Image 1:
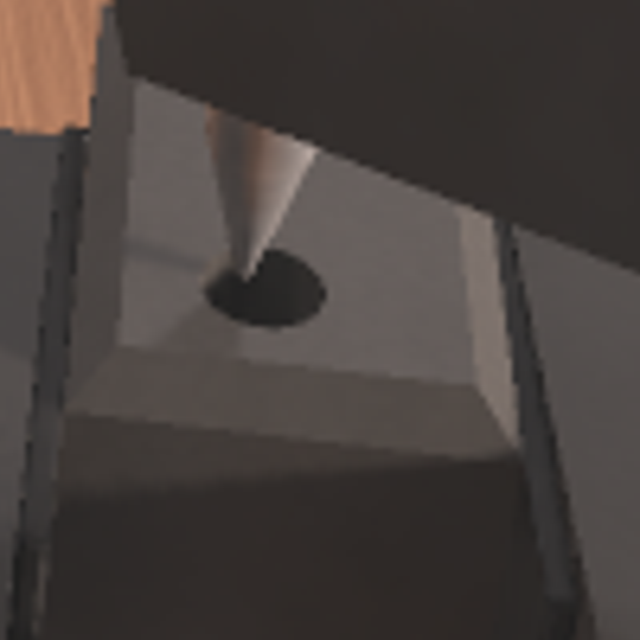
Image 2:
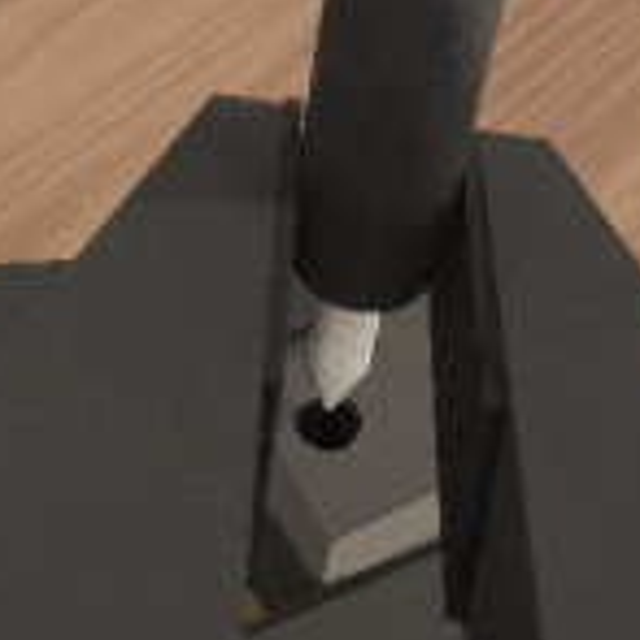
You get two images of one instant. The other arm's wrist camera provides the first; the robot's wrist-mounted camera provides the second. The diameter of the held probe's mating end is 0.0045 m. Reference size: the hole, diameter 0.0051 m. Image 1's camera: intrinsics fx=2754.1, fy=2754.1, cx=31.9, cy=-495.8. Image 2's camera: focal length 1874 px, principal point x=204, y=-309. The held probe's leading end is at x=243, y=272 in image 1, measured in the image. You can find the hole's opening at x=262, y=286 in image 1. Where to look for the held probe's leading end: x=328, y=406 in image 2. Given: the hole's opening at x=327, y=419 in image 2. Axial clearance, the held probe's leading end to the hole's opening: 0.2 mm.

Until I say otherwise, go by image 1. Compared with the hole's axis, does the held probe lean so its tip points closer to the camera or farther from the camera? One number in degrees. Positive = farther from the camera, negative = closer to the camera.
0
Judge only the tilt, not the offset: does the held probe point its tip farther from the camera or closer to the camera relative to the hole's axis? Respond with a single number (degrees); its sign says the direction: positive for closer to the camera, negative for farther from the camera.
0
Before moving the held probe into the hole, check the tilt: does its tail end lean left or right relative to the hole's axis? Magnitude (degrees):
0°
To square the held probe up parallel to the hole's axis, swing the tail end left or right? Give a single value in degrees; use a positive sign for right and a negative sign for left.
0
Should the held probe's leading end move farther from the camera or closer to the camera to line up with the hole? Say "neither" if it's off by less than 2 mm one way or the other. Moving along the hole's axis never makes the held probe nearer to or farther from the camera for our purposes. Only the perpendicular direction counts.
neither
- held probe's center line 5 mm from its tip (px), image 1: x=257, y=170
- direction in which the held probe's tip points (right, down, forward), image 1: [-0.08, 0.92, 0.38]
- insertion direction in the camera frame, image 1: [-0.08, 0.92, 0.39]
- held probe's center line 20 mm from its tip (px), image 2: x=361, y=248
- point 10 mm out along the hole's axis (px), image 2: x=342, y=343
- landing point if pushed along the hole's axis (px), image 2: x=328, y=407
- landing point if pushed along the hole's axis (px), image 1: x=242, y=275
